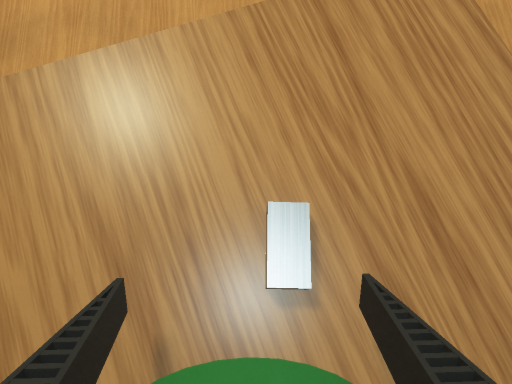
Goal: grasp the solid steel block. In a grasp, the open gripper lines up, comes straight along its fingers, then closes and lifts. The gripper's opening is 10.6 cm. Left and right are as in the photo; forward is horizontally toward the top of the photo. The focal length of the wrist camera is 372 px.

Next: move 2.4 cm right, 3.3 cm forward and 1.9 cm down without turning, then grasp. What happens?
It's held firmly, and lifts cleanly.

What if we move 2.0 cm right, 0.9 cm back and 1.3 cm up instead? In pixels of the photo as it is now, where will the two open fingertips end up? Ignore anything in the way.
(162, 317) and (418, 311)
